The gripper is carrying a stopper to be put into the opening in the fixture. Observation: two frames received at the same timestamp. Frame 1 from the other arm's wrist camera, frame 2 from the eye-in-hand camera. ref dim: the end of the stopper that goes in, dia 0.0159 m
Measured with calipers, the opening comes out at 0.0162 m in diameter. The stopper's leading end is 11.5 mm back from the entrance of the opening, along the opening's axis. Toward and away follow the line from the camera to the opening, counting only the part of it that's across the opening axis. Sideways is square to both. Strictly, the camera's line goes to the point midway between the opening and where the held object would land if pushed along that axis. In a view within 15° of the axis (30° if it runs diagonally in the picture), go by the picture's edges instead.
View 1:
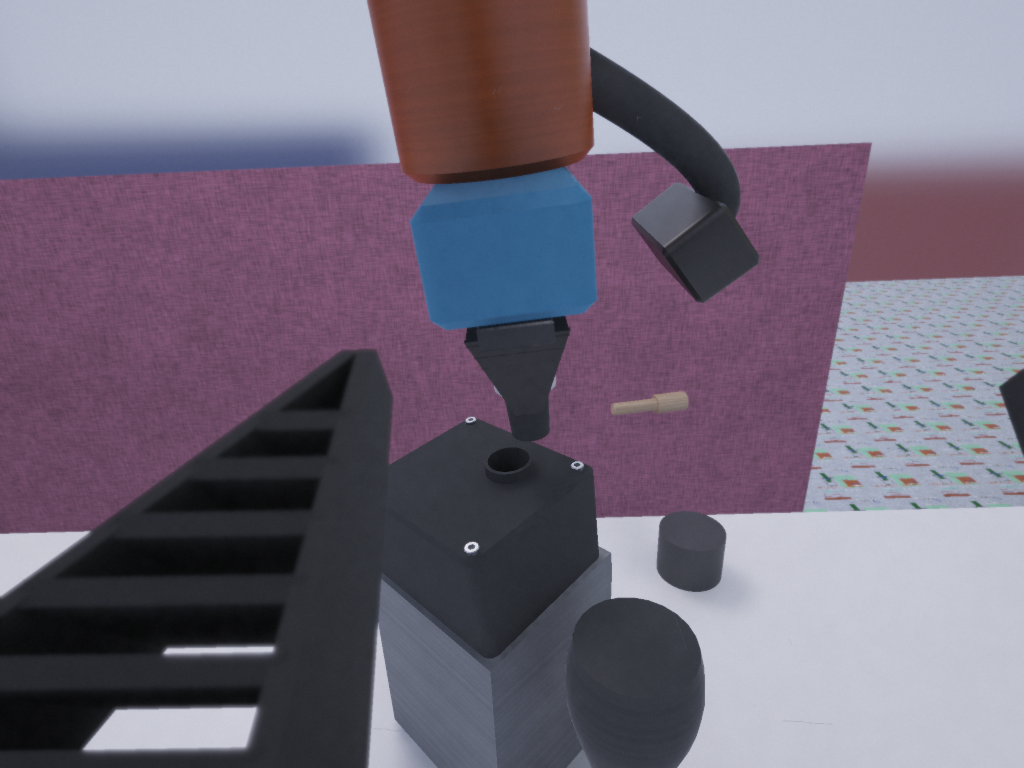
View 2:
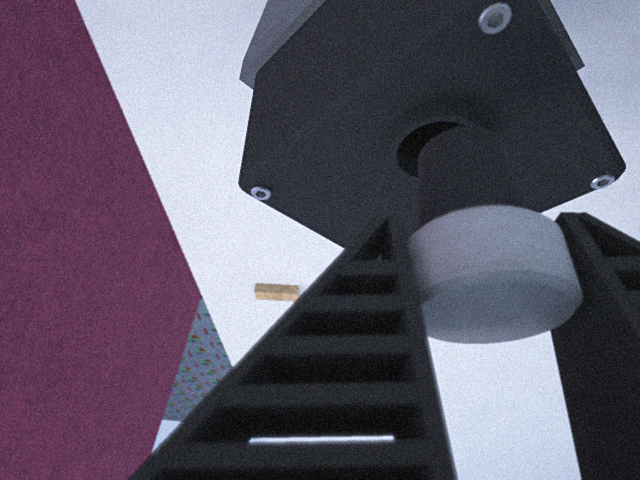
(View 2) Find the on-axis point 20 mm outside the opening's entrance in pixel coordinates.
(451, 231)
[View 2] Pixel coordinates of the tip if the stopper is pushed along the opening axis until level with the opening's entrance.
(449, 113)
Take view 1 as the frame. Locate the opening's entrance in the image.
(508, 459)
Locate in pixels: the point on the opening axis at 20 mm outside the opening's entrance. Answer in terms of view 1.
(501, 414)
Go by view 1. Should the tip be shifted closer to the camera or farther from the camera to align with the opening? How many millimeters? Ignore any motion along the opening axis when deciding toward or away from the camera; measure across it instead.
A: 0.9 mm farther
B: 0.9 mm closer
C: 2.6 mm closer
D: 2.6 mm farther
A
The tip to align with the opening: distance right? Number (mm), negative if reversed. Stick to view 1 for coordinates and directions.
-9.8
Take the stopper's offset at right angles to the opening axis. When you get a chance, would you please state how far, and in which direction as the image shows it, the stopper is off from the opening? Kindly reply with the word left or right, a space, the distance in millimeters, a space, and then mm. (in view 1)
right 9.8 mm
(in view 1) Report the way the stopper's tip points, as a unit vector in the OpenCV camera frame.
[0.12, 0.90, 0.42]
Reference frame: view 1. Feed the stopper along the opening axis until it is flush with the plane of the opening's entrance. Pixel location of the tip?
(534, 457)
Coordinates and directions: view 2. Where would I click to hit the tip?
(459, 158)
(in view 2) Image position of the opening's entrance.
(435, 152)
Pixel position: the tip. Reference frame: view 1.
(530, 431)
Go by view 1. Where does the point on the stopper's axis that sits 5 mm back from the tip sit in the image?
(529, 419)
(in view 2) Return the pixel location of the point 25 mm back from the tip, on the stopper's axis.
(483, 288)
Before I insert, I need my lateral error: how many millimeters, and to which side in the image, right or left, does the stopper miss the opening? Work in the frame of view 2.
4.0 mm, right
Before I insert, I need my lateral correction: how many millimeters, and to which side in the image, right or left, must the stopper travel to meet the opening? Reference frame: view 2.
4.0 mm, left
